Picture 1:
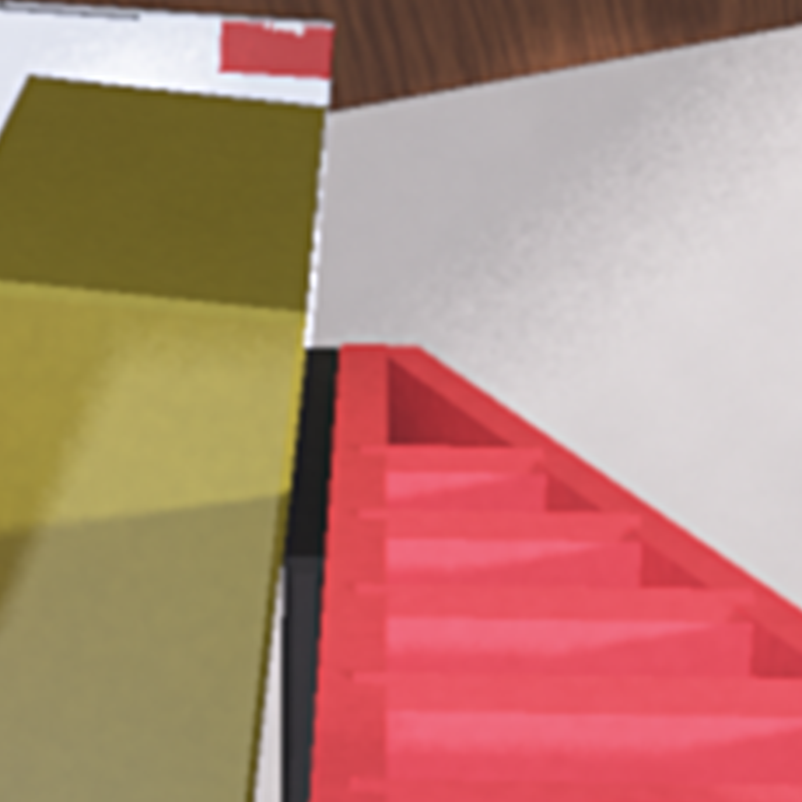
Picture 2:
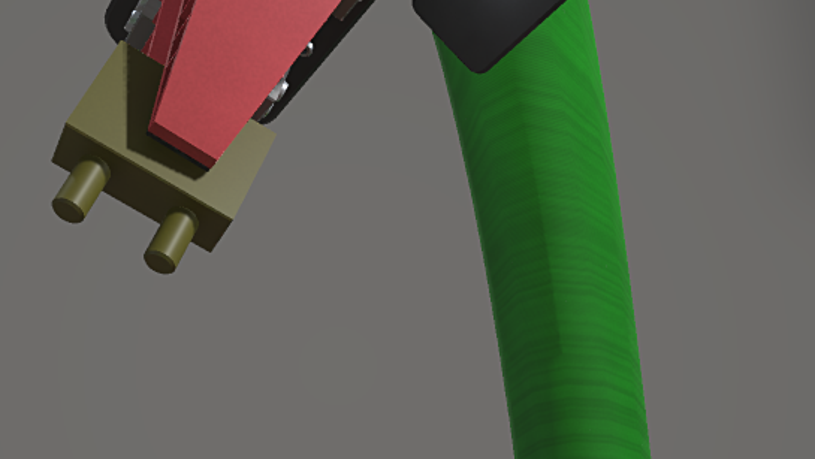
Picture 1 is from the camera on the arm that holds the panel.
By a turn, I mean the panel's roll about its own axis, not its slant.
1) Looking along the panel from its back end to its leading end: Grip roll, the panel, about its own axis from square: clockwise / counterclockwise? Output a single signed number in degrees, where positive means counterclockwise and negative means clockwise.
-5

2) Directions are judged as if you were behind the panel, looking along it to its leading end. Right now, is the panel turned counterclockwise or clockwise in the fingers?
clockwise

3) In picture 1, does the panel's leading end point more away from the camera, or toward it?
away

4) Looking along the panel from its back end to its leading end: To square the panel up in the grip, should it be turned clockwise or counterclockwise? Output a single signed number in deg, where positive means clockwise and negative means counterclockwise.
-5

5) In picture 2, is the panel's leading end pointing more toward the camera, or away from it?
toward
